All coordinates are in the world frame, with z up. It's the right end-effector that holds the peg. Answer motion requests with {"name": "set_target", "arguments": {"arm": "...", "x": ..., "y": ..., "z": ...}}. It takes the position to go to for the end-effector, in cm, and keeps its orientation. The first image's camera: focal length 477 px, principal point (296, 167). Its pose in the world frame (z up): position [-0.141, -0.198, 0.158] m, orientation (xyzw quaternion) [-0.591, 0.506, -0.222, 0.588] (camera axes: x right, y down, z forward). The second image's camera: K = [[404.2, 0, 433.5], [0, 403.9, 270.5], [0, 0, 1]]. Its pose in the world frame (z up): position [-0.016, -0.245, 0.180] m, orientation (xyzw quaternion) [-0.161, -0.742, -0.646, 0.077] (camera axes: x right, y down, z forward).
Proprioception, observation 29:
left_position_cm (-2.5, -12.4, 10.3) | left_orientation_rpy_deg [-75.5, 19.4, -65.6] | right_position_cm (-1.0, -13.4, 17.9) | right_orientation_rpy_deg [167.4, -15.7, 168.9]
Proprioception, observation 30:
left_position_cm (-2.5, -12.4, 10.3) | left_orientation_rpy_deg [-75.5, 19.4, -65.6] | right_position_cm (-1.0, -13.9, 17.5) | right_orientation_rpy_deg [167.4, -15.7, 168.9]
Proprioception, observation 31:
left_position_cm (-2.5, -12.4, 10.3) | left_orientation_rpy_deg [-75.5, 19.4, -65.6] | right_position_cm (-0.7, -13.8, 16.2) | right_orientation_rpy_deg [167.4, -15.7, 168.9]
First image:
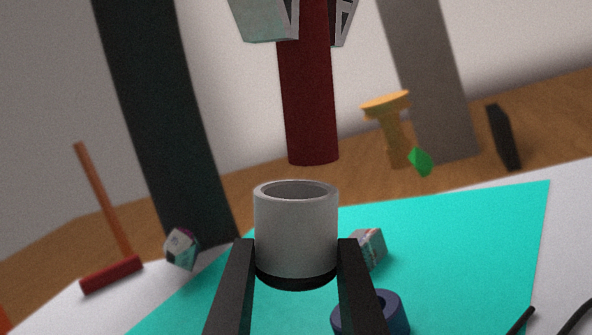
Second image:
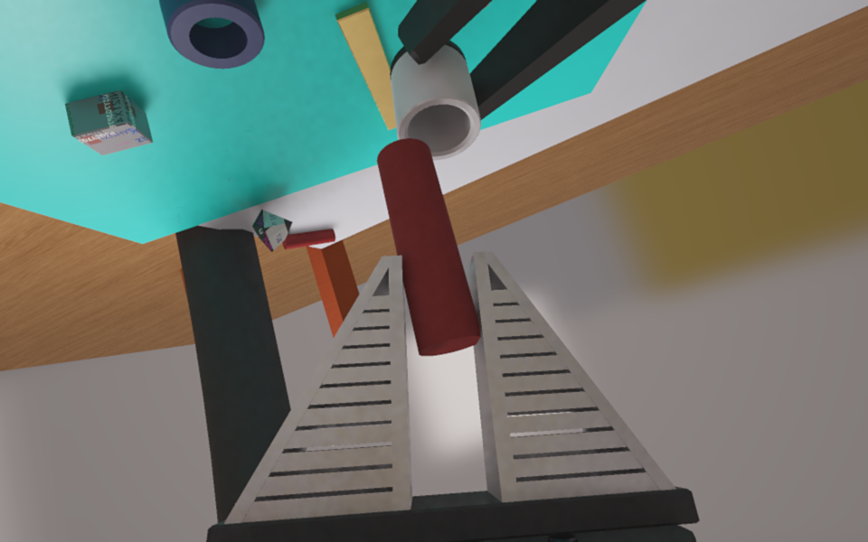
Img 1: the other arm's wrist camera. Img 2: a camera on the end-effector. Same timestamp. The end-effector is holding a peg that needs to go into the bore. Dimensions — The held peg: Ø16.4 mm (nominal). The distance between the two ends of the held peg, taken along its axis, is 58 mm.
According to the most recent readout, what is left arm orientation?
[-75.5, 19.4, -65.6]
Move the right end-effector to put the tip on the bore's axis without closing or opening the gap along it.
{"name": "set_target", "arguments": {"arm": "right", "x": -1.9, "y": -13.7, "z": 16.4}}
